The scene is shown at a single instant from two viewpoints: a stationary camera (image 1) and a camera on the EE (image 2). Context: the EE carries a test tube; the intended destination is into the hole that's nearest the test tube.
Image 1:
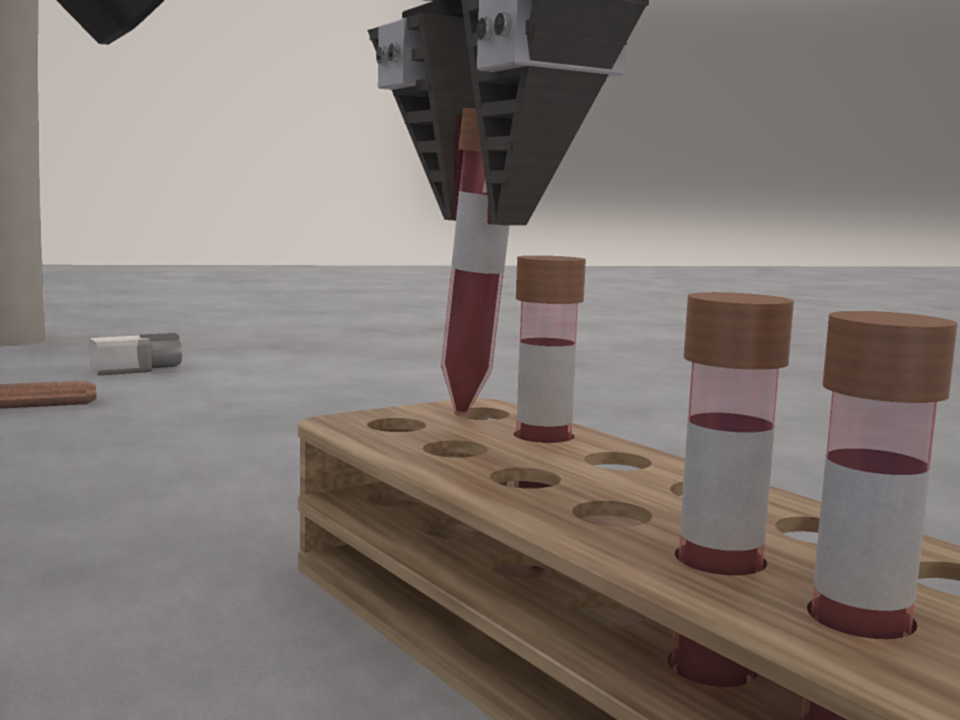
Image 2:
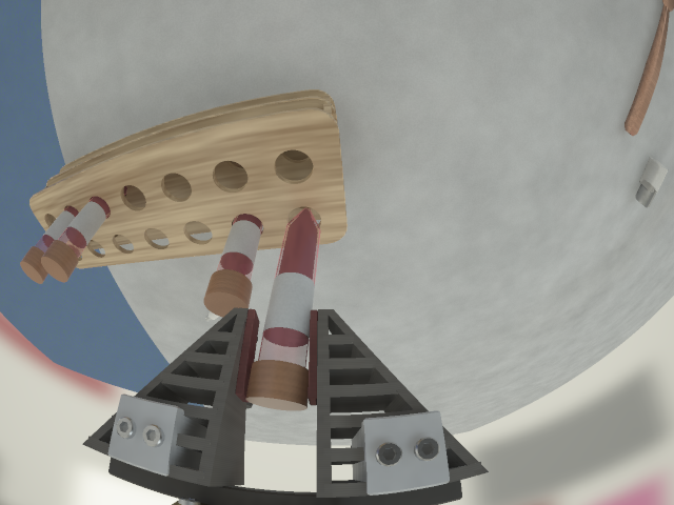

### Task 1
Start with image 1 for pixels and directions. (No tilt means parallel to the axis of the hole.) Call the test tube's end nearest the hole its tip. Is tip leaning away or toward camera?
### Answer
away

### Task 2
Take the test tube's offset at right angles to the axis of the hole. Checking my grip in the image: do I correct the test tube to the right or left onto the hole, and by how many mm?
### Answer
Right, 5.6 mm

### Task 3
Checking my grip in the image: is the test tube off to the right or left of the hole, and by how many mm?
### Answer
Left, 5.6 mm

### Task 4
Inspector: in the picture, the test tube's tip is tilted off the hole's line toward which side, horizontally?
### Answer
Left

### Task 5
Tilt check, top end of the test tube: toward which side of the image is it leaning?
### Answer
Right

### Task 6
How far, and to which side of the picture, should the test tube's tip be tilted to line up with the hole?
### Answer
5° to the right

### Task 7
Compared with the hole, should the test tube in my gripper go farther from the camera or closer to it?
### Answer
It should go farther from the camera.

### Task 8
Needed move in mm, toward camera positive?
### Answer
-1.5 mm

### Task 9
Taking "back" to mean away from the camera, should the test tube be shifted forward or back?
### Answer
back
